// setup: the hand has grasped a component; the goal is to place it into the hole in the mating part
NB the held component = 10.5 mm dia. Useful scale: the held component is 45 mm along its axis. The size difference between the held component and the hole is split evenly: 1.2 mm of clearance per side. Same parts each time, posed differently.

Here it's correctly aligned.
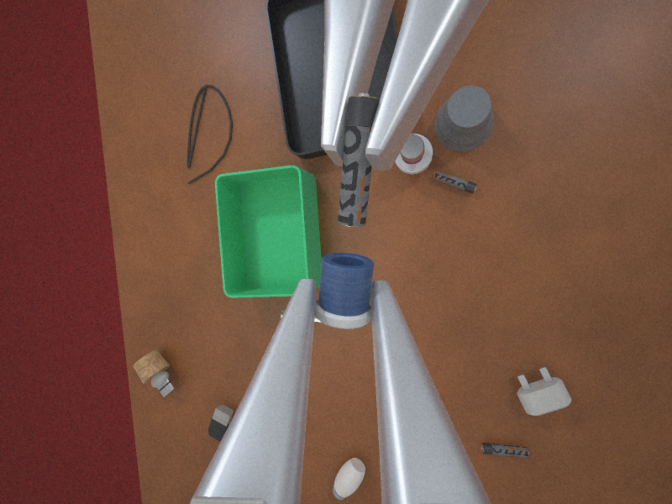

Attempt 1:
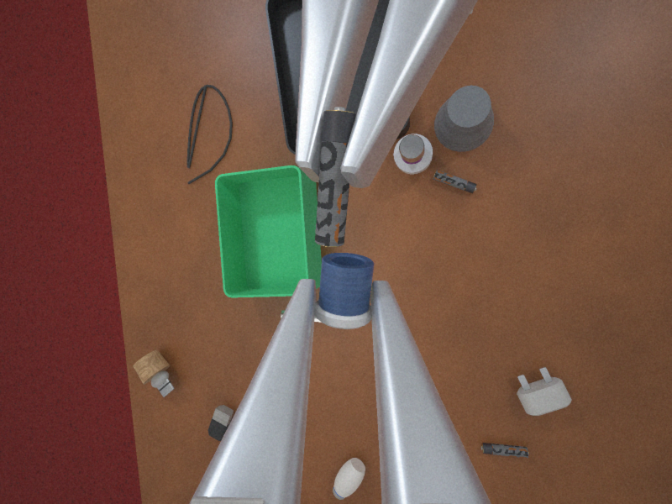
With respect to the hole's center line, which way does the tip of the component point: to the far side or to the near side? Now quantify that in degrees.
0°

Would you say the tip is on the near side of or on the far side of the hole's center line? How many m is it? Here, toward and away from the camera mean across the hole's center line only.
0.0087 m to the near side
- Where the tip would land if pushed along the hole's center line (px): (327, 265)

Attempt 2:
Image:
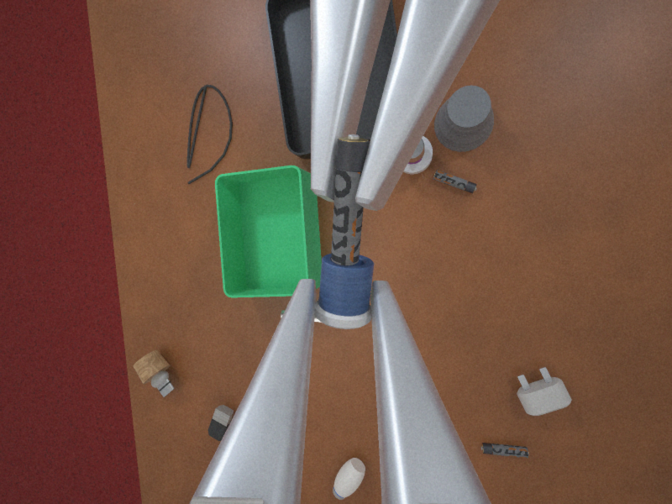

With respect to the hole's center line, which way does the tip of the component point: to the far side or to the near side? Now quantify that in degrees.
9° to the far side

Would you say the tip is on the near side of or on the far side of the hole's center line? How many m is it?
0.0031 m to the near side
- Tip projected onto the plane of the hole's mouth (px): (344, 262)

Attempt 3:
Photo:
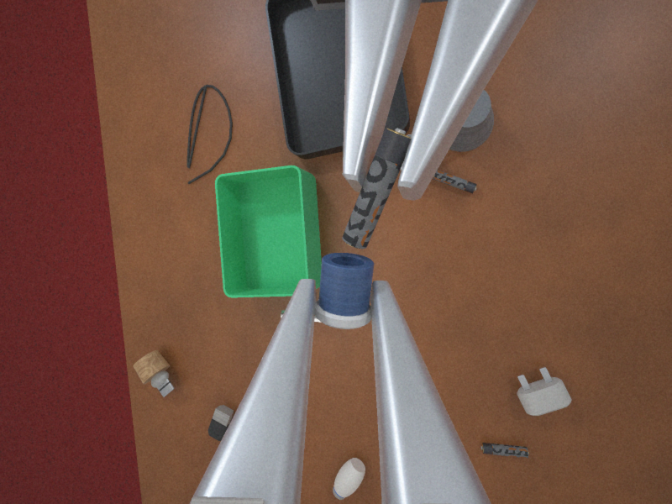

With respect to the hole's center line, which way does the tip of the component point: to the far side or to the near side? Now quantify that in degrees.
6° to the far side

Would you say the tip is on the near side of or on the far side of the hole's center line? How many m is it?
0.0050 m to the far side
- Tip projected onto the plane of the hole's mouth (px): (352, 256)

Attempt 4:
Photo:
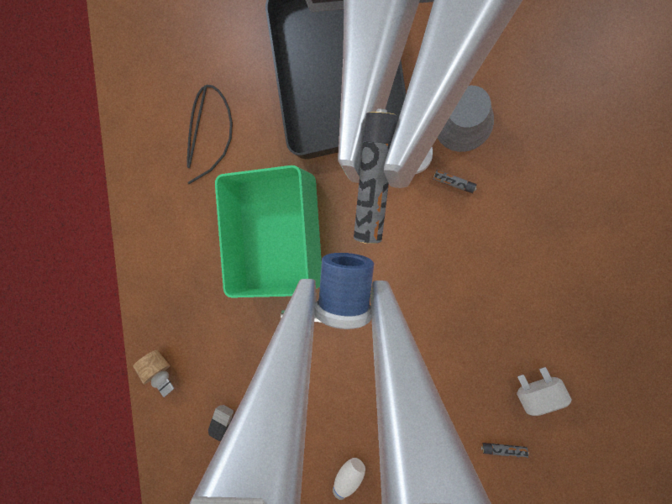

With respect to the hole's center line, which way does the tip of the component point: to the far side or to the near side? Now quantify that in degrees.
0°

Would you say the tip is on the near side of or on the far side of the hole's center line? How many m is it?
0.0030 m to the near side
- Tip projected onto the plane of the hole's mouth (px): (364, 264)

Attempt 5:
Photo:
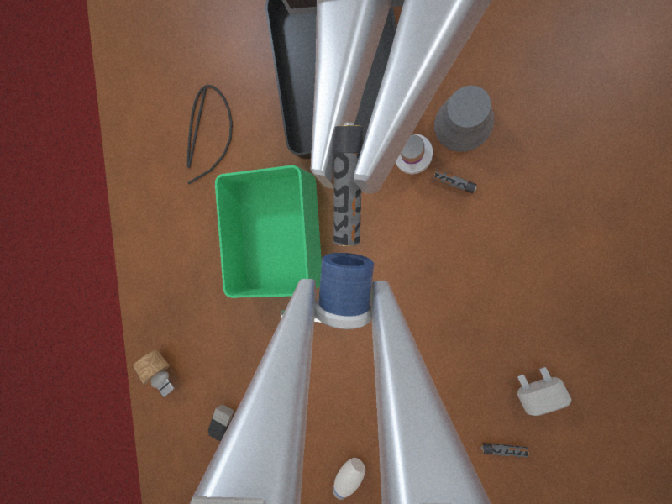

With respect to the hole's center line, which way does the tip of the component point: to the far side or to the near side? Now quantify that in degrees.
2° to the near side

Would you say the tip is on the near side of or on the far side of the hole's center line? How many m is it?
0.0050 m to the far side
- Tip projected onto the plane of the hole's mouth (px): (345, 256)

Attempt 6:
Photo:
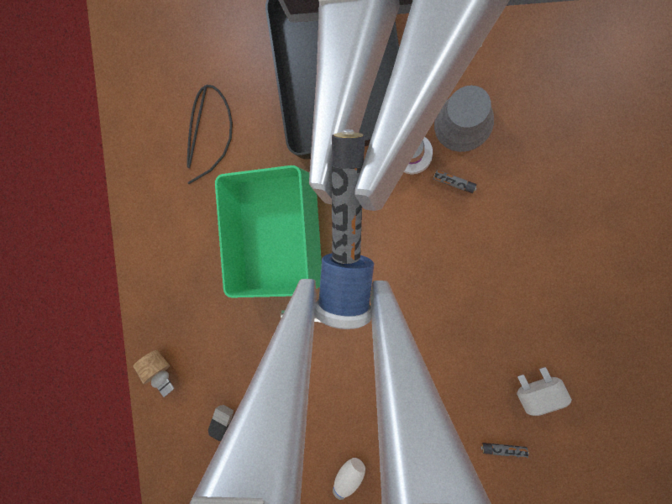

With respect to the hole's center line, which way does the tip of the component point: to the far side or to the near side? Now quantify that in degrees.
11° to the far side

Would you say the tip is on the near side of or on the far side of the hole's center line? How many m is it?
0.0050 m to the near side
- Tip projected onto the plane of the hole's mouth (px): (345, 263)
